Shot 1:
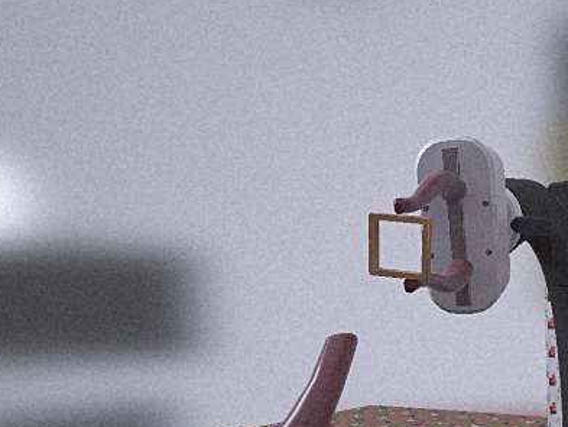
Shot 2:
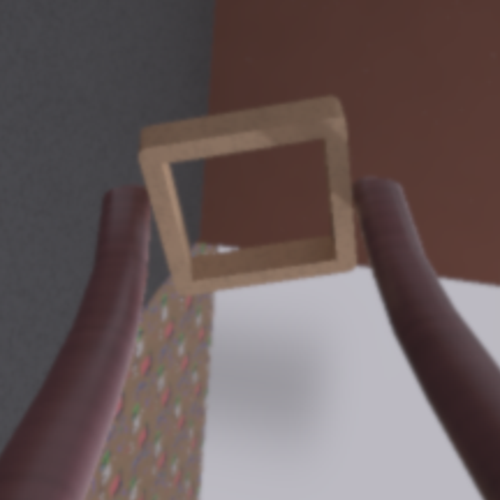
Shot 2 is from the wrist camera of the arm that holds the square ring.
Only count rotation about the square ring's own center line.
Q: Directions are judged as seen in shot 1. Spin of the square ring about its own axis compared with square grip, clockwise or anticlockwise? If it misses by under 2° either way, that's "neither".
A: Clockwise

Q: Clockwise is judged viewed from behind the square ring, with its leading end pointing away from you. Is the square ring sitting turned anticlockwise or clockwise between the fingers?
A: Anticlockwise

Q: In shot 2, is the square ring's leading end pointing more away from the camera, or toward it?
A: Away
